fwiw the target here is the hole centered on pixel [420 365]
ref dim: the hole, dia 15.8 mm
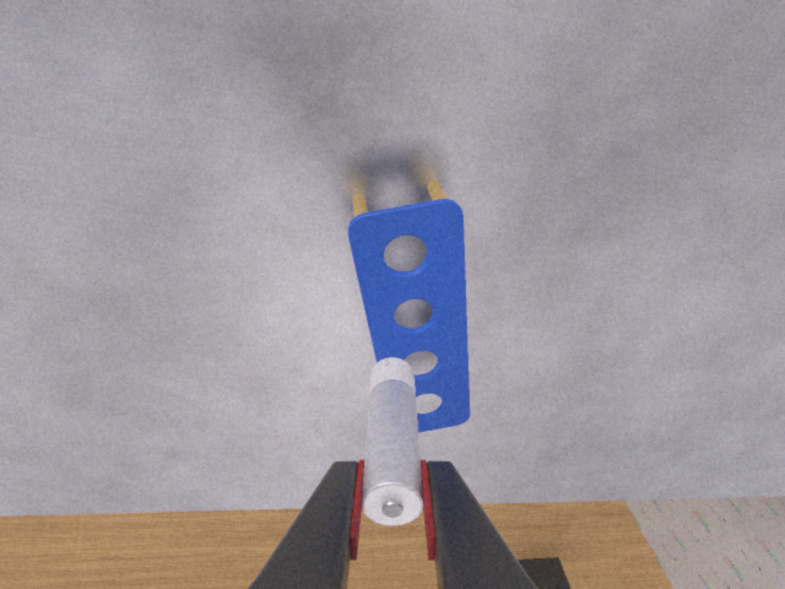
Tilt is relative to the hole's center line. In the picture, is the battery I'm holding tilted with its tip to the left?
No

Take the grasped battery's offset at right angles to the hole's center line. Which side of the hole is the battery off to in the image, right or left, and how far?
Left, 11.2 mm

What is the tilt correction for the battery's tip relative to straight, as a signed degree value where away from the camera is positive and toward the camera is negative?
-13°

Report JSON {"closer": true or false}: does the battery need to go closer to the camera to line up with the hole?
{"closer": false}
